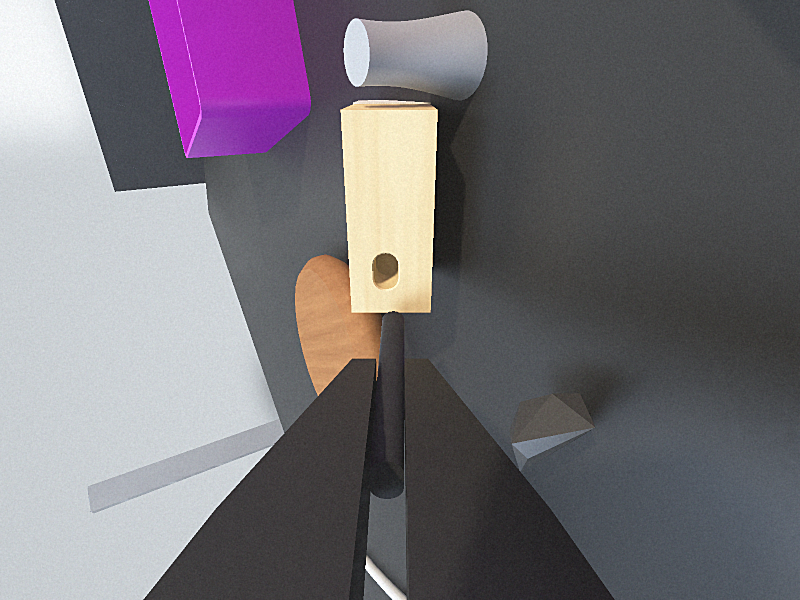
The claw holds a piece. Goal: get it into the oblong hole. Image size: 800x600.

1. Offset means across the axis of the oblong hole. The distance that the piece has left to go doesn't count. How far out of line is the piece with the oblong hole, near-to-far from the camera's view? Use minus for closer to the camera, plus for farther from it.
+15.3 mm
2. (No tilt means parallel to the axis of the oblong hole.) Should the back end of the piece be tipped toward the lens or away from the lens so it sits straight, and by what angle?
Toward the lens, 3°
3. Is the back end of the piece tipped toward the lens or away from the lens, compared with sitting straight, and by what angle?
Away from the lens, 3°
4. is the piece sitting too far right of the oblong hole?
yes
